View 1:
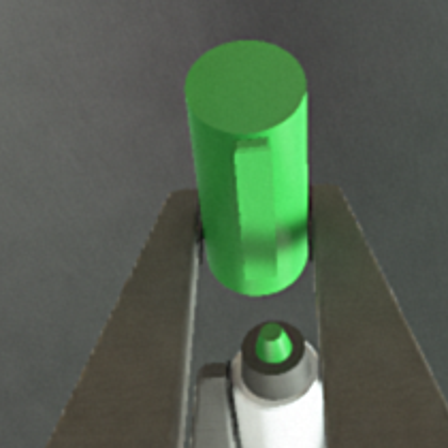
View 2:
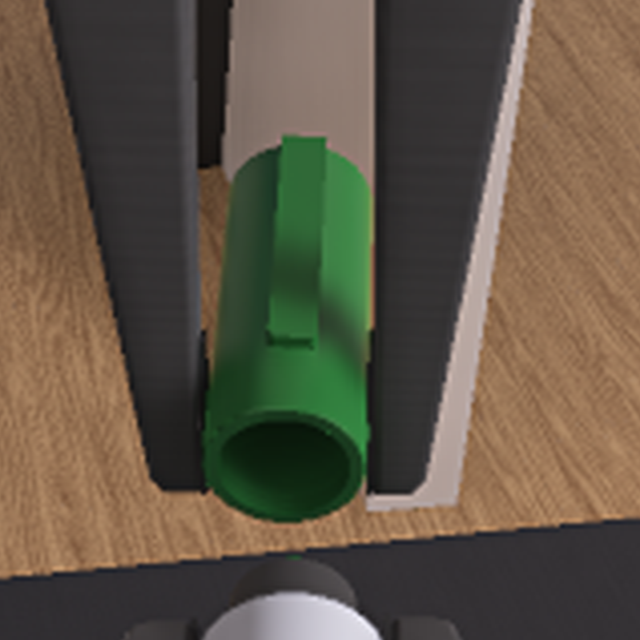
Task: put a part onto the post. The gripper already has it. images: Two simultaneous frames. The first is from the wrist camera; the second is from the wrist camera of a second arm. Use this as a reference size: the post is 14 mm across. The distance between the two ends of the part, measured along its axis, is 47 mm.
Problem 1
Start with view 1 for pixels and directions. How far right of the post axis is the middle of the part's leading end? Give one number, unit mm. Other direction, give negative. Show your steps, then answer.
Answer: Leading end at (257, 251), post at (271, 332)
Gap along the axis ≈ 21.1 mm
Pushed straight on, it lands at (264, 320)
Its miss has a component of 5.3 px left
Scale that way ≈ 5.19 px/mm
Offset = 5.3 / 5.19 = 1.0 mm
Answer: -1.0
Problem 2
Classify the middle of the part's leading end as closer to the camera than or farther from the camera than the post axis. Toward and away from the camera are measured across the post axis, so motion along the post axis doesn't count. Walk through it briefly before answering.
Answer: View 1: leading end at (257, 251), post at (271, 332)
View 2: leading end at (283, 468), post at (293, 573)
Let g be the gap along the axis, d the offset away from view 1's camera, and s the offset to the right in view 1
s ≈ -1.0 mm
In view 1 it looks 14.5 mm out along the axis: 0.57 g + 0.82 d = 14.5
In view 2 it looks 11.5 mm out along the axis: 0.65 g - 0.76 d - 0.03 s = 11.5
Solving: g = 21.1 mm, d = 3.0 mm
Answer: farther
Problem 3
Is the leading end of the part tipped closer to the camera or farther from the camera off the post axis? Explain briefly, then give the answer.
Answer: Leading end at (257, 251)
30 mm back along its center line: (250, 153)
If it were straight, that would be at (243, 136)
The difference has a component of 17.0 px closer to the camera
At about 4.44 px/mm, that's 17.0 / 4.44 = 3.8 mm
Its back end leans asin(3.8 / 30) = 7° that way, so its leading end points farther from the camera
Answer: farther
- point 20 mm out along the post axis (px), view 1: (264, 267)
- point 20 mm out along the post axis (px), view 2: (294, 453)
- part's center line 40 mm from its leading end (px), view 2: (297, 238)
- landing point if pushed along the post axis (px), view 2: (281, 595)
